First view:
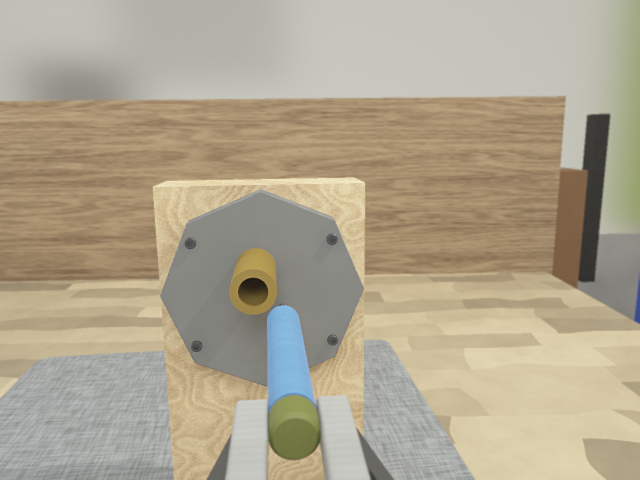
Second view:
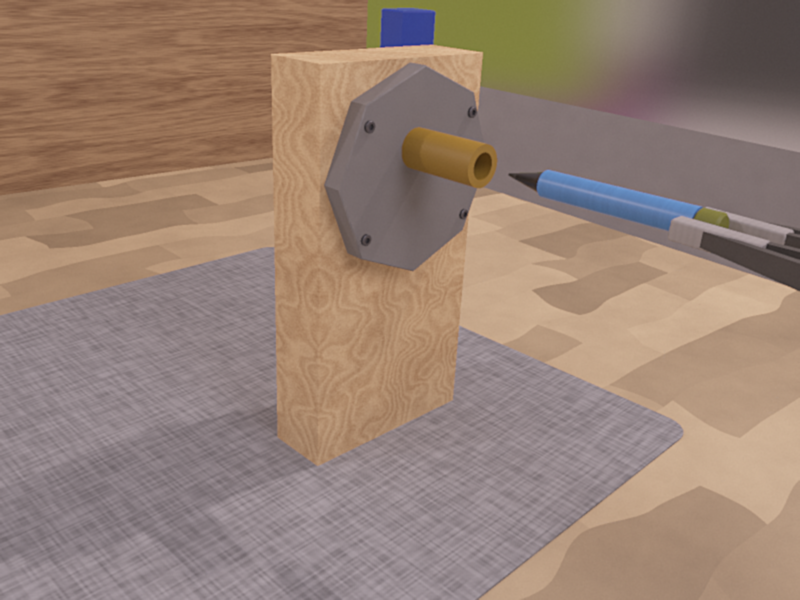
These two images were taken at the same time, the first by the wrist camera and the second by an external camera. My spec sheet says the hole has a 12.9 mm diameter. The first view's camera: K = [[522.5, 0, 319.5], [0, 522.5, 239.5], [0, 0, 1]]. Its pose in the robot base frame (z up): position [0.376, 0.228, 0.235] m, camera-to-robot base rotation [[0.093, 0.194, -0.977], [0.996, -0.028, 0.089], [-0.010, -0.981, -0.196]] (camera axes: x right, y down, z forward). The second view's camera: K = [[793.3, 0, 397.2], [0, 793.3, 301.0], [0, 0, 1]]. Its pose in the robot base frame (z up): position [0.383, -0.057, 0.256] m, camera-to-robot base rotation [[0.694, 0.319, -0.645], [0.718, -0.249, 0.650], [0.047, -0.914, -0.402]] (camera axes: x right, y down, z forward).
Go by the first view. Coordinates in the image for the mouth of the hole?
[253, 292]

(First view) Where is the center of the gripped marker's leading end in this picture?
[281, 304]

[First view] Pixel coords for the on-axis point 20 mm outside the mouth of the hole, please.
[251, 307]

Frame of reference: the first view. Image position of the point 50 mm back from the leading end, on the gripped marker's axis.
[286, 351]

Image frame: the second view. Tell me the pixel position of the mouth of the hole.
[482, 166]

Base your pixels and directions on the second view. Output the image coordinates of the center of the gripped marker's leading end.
[509, 174]

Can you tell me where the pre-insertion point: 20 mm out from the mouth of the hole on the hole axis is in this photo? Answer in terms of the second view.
[517, 176]

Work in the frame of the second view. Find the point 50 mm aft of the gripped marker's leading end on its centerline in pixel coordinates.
[603, 198]

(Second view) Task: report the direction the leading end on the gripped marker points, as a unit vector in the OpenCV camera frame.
[-0.70, -0.30, 0.64]

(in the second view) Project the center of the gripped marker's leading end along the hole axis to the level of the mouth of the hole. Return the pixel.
[498, 171]

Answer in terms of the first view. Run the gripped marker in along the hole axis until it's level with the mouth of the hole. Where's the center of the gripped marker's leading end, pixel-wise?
[281, 300]

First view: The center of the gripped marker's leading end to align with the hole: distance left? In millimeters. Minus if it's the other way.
12

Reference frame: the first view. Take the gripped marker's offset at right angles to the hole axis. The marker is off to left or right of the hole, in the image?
Right

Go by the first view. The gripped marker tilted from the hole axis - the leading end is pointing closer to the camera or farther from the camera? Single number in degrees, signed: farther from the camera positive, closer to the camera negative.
1

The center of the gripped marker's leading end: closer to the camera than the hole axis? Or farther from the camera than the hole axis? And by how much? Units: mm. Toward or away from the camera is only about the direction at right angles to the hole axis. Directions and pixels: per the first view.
farther, 4 mm

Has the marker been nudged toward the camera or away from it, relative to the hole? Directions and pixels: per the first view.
Away from it

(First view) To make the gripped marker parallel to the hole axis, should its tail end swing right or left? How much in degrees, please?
left, 1°
